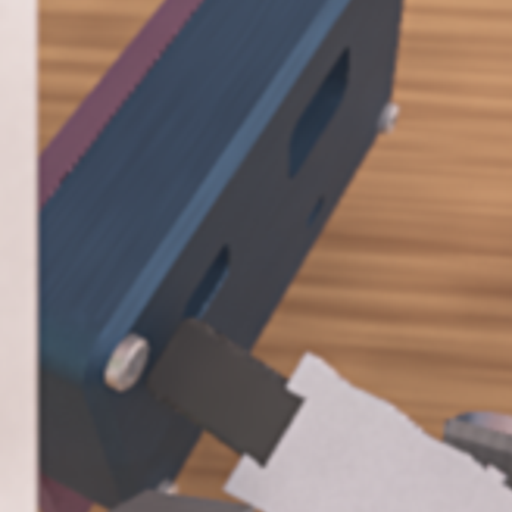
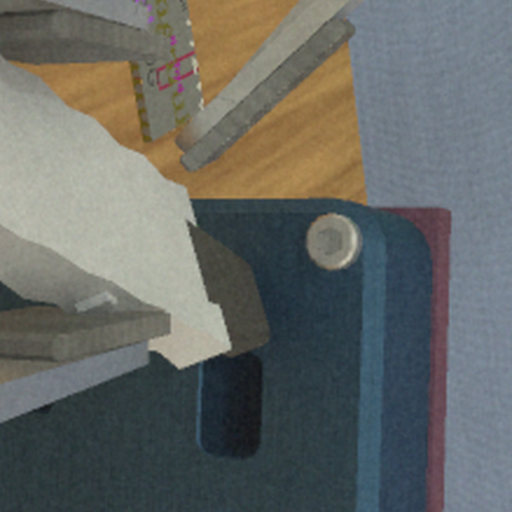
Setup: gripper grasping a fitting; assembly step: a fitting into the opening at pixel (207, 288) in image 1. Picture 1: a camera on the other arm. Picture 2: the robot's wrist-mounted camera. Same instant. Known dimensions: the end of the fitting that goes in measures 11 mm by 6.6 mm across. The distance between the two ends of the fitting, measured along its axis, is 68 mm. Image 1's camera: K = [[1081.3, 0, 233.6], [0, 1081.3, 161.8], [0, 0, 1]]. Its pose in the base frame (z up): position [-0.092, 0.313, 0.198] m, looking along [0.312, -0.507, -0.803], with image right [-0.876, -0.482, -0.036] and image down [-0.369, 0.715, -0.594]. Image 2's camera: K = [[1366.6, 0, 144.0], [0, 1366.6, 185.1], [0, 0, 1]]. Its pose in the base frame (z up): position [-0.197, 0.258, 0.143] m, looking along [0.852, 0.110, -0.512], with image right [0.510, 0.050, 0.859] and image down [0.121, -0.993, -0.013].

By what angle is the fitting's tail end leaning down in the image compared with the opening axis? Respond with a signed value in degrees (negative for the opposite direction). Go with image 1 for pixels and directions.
7.2
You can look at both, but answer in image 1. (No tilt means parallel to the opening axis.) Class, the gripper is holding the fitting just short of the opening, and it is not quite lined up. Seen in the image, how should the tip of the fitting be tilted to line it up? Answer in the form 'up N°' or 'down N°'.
down 7.2°
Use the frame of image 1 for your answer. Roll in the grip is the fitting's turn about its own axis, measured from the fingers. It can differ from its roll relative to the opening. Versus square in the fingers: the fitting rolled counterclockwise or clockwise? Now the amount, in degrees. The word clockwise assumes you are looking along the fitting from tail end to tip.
counterclockwise, 23.2 deg
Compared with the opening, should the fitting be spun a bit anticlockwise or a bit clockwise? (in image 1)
clockwise
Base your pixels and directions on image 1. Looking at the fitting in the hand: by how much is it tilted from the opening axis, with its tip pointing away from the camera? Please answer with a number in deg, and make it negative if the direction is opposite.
8.8
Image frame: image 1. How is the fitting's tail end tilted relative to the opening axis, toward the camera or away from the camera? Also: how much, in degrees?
toward, 8.8 deg
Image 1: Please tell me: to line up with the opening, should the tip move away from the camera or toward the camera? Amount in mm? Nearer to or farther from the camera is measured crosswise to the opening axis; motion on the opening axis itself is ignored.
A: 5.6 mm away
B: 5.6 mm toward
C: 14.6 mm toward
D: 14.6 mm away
A
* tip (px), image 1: [174, 354]
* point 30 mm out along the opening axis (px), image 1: [407, 381]
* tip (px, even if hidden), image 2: [237, 309]
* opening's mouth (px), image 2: [229, 403]
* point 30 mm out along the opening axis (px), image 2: [94, 407]
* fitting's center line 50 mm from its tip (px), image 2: [35, 187]
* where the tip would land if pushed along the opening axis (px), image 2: [242, 309]
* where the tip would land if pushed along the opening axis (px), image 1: [164, 349]
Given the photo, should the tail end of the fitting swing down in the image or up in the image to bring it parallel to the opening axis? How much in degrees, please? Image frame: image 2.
down, 10.0 deg
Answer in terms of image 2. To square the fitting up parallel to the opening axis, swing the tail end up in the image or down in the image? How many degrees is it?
down, 10.0 deg
